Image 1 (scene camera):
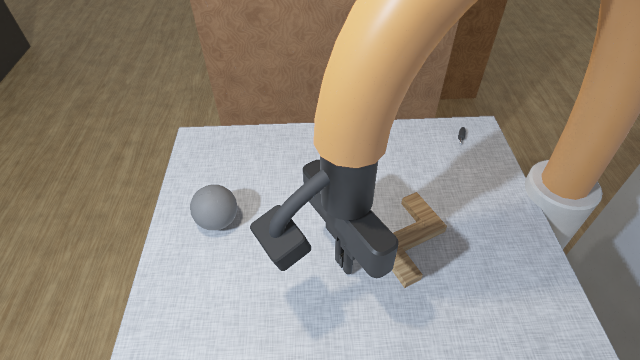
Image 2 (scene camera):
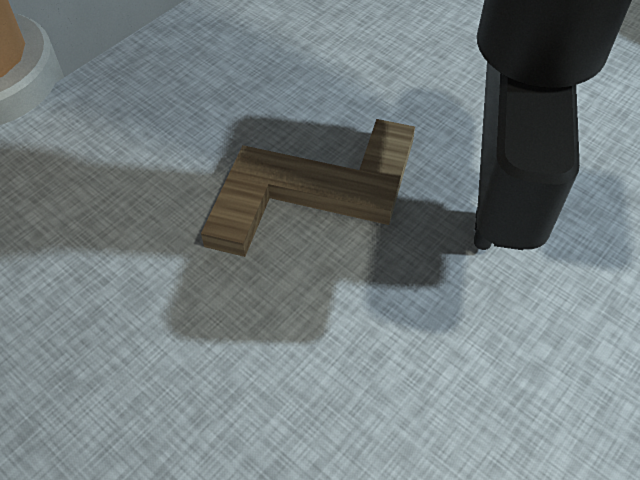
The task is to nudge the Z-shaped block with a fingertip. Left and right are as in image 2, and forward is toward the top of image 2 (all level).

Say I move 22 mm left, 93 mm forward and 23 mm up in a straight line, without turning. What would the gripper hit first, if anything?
Nothing
